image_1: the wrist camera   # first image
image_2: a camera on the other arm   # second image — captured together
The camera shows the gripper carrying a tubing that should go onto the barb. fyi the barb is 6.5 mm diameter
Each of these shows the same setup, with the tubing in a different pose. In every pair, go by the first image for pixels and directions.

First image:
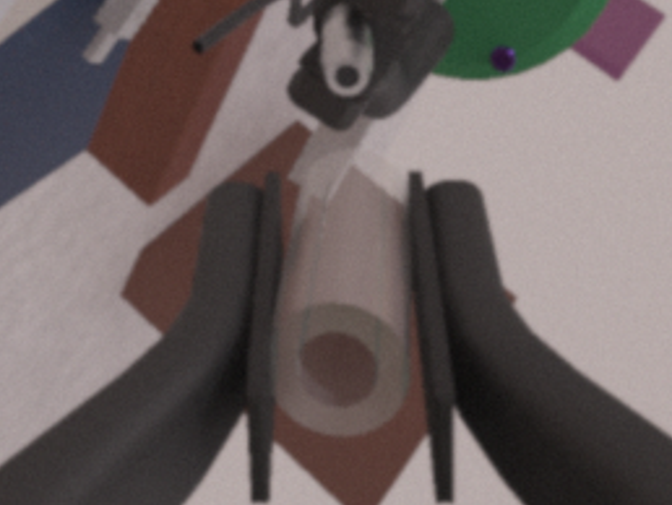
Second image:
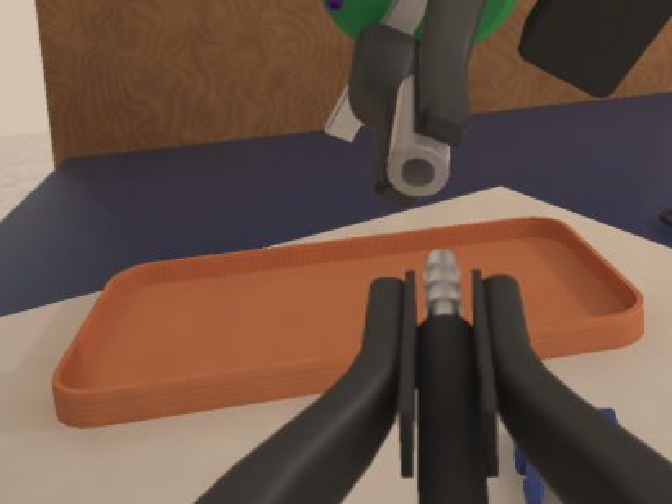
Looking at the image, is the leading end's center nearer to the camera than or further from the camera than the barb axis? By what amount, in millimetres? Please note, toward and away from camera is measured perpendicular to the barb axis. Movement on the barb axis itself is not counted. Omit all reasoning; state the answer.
Further, 4.6 mm
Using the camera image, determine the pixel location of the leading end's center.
(355, 200)

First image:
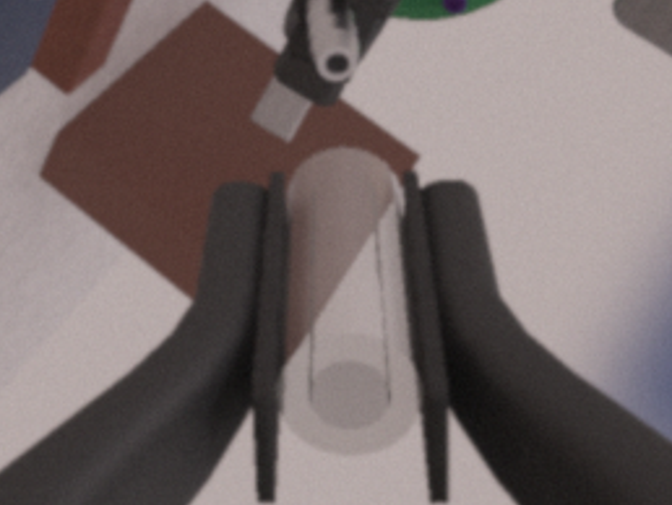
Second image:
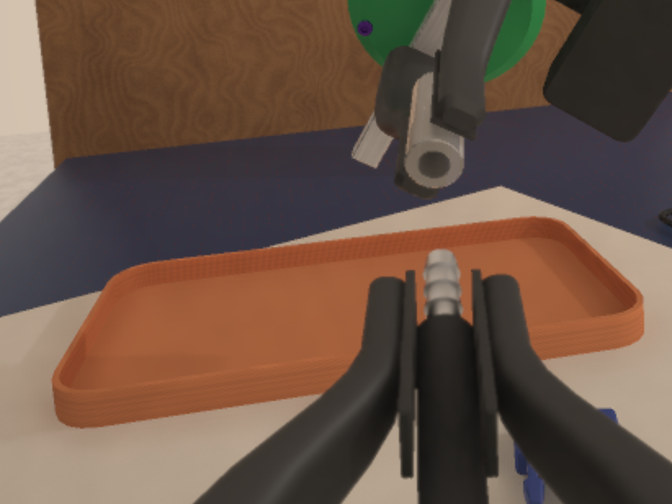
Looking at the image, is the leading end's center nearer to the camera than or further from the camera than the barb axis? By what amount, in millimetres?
Nearer, 0.5 mm
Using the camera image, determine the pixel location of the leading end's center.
(344, 196)

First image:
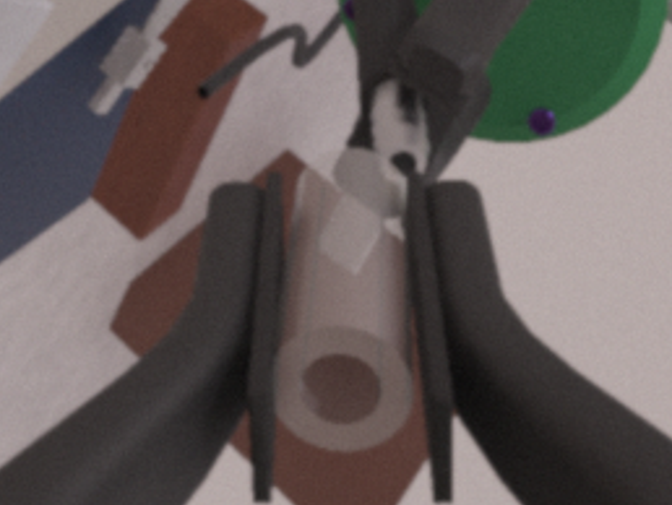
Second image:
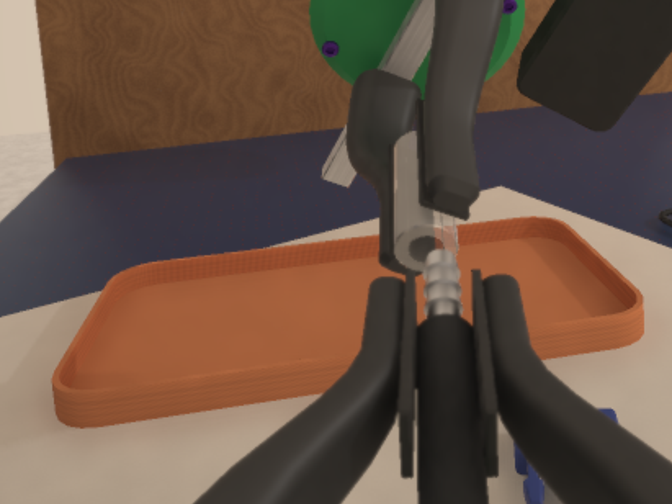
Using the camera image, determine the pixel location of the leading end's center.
(352, 197)
